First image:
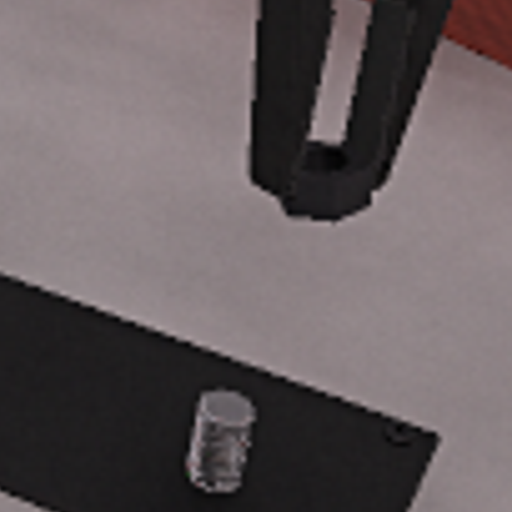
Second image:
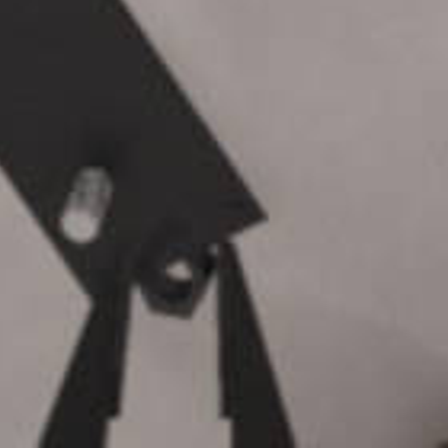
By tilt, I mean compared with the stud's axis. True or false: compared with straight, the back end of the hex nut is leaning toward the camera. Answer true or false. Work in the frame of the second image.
true
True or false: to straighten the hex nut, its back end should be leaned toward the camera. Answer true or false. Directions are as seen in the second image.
false
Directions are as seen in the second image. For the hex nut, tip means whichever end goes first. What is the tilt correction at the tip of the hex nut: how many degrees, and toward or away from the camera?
8.3° toward the camera
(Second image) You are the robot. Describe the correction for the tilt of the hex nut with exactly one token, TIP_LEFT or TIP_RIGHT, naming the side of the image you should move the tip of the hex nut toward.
TIP_LEFT
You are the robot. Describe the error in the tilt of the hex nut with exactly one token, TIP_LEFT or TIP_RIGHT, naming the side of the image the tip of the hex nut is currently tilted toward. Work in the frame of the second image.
TIP_RIGHT
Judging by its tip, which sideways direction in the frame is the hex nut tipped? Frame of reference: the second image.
Right
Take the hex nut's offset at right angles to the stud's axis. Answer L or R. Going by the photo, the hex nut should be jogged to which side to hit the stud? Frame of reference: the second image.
L
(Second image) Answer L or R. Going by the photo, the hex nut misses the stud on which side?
R
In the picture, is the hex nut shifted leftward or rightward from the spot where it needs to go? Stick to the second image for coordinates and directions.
It's shifted rightward.
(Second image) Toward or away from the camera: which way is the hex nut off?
Toward the camera
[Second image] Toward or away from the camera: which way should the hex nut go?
Away from the camera
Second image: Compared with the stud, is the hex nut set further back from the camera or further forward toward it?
Further forward
